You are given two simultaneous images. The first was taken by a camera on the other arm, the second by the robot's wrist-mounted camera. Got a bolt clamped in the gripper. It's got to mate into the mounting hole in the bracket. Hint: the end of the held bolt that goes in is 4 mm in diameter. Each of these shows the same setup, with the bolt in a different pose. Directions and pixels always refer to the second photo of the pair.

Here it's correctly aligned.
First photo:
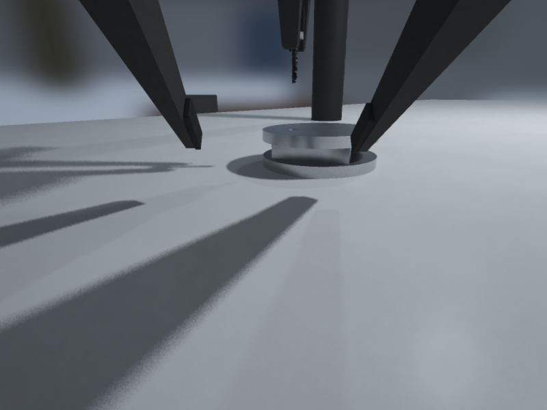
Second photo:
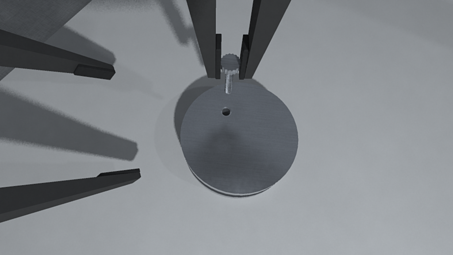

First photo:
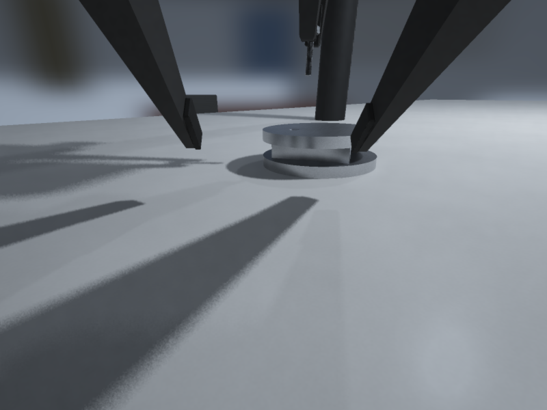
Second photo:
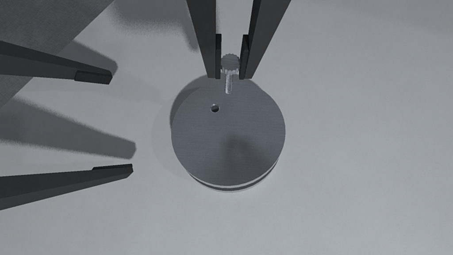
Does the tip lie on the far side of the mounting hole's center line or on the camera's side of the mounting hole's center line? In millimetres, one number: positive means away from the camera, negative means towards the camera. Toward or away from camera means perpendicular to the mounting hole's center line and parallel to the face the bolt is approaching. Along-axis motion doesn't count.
-8

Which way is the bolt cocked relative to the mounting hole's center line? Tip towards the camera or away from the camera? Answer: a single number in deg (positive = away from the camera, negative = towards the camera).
3

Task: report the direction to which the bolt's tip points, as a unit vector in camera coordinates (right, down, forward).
[-0.04, 0.37, 0.93]

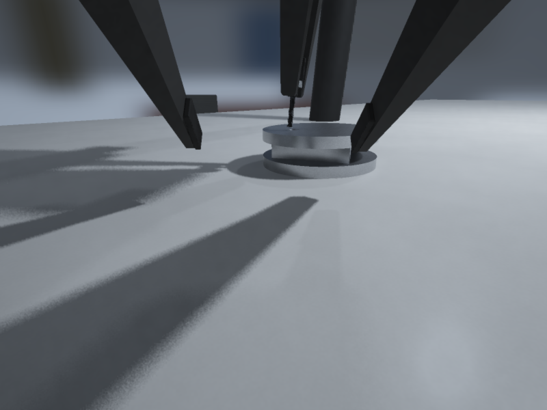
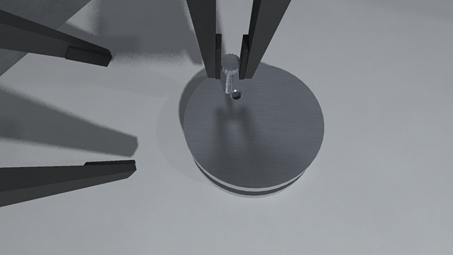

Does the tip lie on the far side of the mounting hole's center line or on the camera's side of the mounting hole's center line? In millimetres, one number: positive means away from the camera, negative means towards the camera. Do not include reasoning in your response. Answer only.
2

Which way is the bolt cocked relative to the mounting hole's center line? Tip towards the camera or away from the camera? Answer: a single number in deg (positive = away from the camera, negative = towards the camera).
5

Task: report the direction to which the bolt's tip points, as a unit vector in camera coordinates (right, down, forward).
[-0.04, 0.37, 0.93]
